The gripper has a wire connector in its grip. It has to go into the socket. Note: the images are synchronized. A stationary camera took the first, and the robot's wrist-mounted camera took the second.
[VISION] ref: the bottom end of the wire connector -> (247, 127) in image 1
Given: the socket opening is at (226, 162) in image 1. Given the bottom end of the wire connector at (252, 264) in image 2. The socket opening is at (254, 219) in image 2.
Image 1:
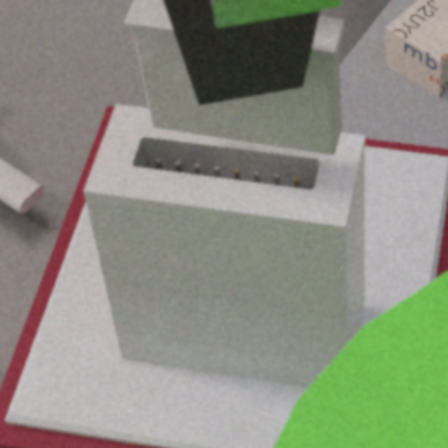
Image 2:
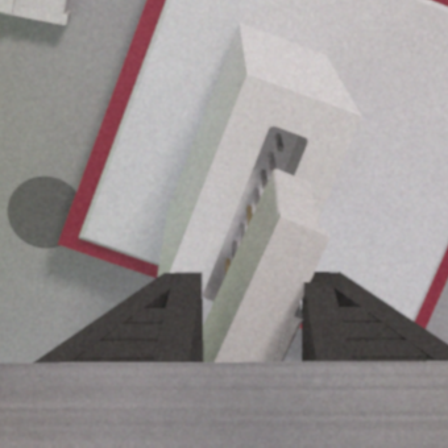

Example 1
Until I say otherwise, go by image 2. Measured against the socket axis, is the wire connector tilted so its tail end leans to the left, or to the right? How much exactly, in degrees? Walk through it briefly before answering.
Leading end at (252, 264)
20 mm back along its center line: (254, 328)
If it were straight, that would be at (259, 332)
The difference has a component of 4.6 px to the left
At about 8.73 px/mm, that's 4.6 / 8.73 = 0.5 mm
Its tail end leans asin(0.5 / 20) = 1° that way, so its leading end points to the right
=> left, 1°
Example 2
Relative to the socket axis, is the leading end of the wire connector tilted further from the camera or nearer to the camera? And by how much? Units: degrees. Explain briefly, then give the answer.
If it were straight, the wire connector would be seen about 23° from end-on
It's seen about 21° from end-on
Its tail end leans 23 - 21 = 2° nearer to the camera, so its leading end points further from the camera
=> further, 2°
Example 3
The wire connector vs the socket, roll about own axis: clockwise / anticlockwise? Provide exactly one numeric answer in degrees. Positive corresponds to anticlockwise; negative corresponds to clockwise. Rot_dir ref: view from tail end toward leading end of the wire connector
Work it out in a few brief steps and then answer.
Across its leading end, its midline runs from (233, 256) to (271, 271)
Matched to the socket, that would run from (233, 257) to (271, 271)
So it's rolled about 2° clockwise
=> -2
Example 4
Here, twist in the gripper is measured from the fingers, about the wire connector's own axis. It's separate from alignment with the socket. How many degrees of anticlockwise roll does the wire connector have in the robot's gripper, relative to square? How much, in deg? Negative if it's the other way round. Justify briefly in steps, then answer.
Across its leading end, its midline runs from (233, 256) to (271, 271)
Square in the fingers, that would run from (232, 264) to (273, 264)
So it's rolled about 24° clockwise
=> -24
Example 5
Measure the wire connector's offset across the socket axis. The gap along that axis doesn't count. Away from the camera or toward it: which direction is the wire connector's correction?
Toward the camera.
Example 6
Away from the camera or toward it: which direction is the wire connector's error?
Away from the camera.
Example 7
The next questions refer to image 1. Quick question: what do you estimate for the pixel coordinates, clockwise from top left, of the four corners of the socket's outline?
(141, 136), (321, 159), (313, 190), (131, 166)
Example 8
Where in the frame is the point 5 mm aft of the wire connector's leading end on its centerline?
(244, 105)
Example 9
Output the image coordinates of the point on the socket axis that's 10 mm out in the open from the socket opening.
(221, 118)
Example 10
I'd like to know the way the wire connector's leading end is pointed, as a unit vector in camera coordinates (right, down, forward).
[0.05, 0.67, 0.74]
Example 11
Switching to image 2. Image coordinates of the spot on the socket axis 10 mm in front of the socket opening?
(257, 245)
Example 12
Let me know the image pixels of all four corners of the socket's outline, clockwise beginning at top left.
(270, 124), (309, 138), (239, 310), (201, 297)
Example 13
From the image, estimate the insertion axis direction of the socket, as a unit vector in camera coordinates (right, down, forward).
[-0.02, -0.20, 0.98]
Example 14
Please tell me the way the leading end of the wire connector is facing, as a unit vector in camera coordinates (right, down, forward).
[0.01, -0.18, 0.98]
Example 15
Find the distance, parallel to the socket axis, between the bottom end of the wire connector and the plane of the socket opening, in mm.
7.8 mm
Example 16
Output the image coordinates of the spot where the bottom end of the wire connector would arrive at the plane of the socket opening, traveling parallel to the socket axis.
(250, 242)
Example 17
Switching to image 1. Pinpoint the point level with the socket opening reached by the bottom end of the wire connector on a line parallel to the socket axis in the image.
(250, 162)
